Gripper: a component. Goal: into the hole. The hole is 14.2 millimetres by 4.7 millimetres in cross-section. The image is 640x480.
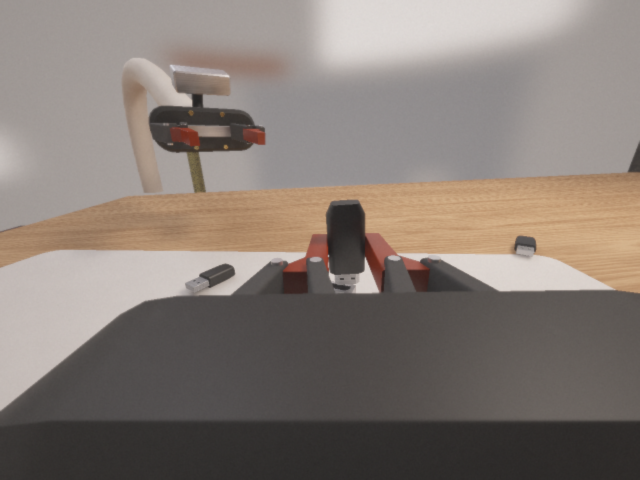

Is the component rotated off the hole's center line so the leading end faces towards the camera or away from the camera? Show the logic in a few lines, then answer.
If it were straight, the component would be seen about 60° from end-on
It's seen about 53° from end-on
Its tail end leans 60 - 53 = 7° towards the camera, so its leading end points away from the camera
Final answer: Away

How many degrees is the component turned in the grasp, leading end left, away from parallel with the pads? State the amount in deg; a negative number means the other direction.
-3

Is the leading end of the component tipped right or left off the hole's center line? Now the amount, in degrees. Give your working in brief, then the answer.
Leading end at [347, 282]
30 mm back along its center line: [345, 235]
If it were straight, that would be at [347, 233]
The difference has a component of 2.0 px left
At about 1.9 px/mm, that's 2.0 / 1.9 = 1.1 mm
Its tail end leans asin(1.1 / 30) = 2° that way, so its leading end points right
Final answer: 2° right

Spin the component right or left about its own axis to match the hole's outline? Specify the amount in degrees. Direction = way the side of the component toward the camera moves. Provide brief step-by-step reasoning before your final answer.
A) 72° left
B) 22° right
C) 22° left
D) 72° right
Across its leading end, its midline runs from [334, 283] to [359, 281]
Matched to the hole, that would run from [335, 280] to [358, 284]
So it's rolled about 22° right
Final answer: C

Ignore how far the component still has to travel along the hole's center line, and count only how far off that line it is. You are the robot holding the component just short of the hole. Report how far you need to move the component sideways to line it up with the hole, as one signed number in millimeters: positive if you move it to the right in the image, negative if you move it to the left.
-5.7 mm

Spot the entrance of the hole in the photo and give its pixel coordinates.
[337, 286]

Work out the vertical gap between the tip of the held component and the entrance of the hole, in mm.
2.7

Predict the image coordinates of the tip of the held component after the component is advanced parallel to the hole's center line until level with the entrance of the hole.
[347, 286]
